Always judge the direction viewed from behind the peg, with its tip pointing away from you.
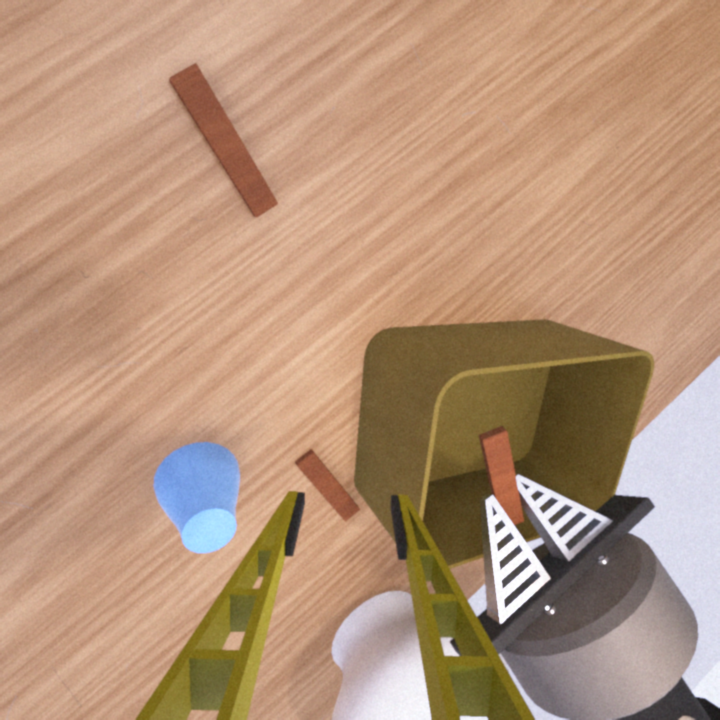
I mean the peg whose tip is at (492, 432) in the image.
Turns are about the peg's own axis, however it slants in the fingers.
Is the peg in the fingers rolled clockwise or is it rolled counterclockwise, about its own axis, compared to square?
Counterclockwise
